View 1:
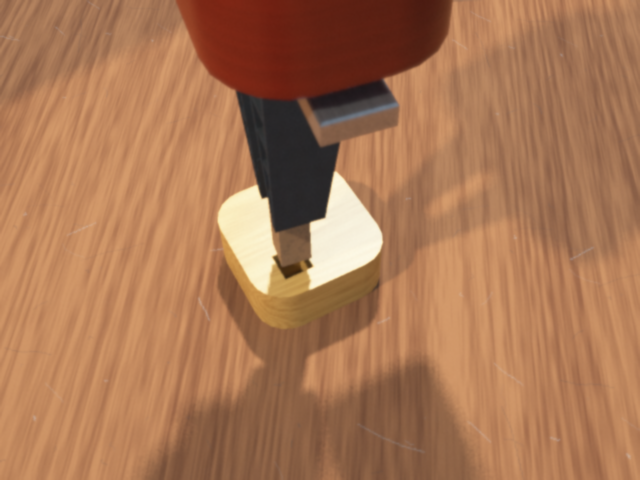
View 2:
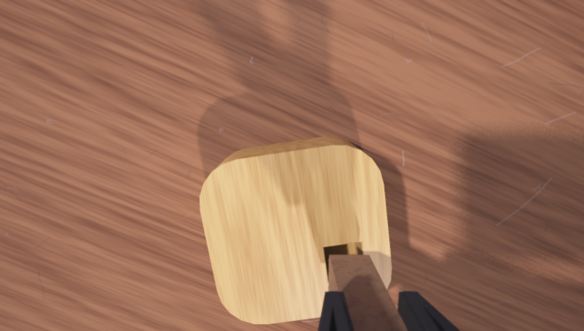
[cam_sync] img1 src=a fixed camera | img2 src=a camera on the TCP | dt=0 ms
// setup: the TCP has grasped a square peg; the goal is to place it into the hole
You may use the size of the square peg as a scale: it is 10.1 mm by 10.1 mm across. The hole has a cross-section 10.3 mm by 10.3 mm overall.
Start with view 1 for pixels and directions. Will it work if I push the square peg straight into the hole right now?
No. Twist the square peg 9° counterclockwise, as seen from its rear end. Then slide it straight in.
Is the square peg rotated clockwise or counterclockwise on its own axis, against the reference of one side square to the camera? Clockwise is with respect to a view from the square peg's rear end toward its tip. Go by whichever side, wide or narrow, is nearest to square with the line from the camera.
counterclockwise
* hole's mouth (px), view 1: [292, 261]
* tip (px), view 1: [292, 250]
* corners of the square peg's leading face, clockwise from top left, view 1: [272, 243], [301, 234], [311, 258], [282, 267]
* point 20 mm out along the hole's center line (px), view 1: [289, 224]
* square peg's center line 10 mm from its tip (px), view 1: [290, 231]
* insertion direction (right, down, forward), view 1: [0.02, 0.60, 0.80]
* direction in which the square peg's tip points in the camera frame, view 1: [0.02, 0.60, 0.80]
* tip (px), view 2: [348, 273]
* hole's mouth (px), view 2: [344, 262]
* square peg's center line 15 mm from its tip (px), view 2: [360, 308]
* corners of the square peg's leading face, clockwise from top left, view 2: [329, 254], [369, 254], [367, 291], [328, 291]
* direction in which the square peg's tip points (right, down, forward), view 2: [0.00, -0.20, 0.98]
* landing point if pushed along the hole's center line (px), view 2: [344, 262]
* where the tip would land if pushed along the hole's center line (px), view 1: [292, 261]
